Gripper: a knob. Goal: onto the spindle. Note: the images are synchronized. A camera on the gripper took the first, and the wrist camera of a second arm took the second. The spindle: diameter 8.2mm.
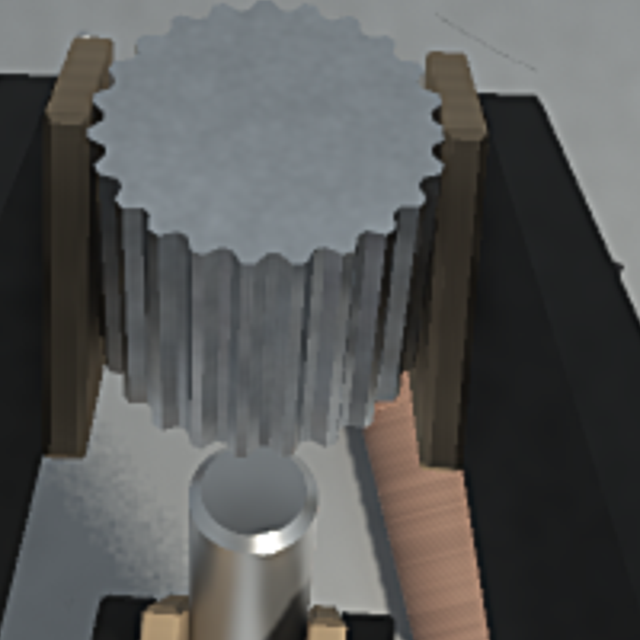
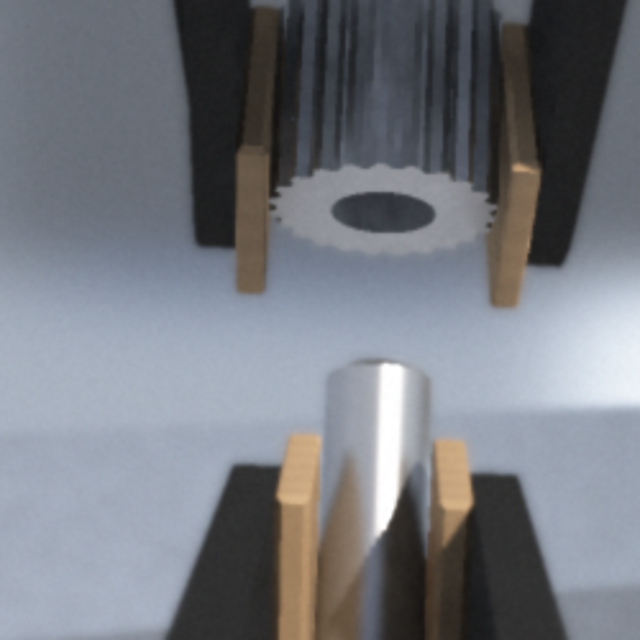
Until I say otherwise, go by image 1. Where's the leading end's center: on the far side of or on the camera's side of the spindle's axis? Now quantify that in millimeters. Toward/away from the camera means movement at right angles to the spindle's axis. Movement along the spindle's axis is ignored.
2.4 mm to the far side
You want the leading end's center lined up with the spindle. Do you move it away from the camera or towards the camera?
Towards
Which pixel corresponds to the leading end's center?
(260, 322)
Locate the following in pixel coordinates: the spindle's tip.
(253, 489)
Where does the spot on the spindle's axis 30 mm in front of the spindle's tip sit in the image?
(267, 172)
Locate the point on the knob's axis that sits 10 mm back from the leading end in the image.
(265, 211)
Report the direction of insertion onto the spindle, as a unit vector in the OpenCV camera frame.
[-0.06, 0.69, 0.72]
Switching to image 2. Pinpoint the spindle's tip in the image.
(379, 371)
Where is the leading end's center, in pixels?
(383, 213)
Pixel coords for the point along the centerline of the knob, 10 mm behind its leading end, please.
(387, 99)
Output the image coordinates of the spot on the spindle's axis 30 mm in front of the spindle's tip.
(392, 19)
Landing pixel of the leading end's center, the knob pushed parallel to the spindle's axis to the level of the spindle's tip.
(377, 380)
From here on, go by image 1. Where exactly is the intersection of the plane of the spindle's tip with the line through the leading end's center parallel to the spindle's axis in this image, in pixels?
(254, 456)
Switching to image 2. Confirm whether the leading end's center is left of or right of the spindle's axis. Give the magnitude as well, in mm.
0.1 mm left
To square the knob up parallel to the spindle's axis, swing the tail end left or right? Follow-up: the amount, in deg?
0.1° left
